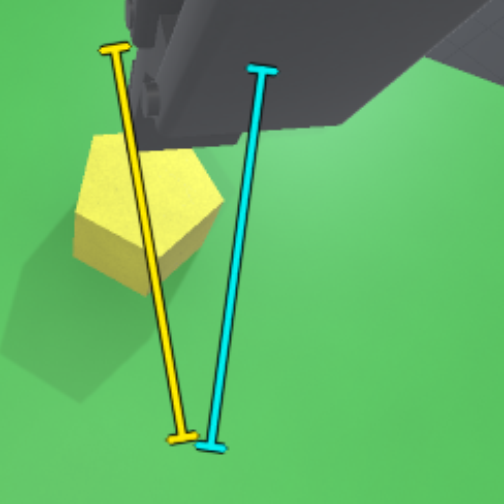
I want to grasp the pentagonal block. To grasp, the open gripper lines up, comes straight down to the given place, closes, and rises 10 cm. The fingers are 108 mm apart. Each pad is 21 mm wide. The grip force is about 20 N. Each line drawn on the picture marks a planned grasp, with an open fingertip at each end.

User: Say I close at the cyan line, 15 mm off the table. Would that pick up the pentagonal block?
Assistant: No
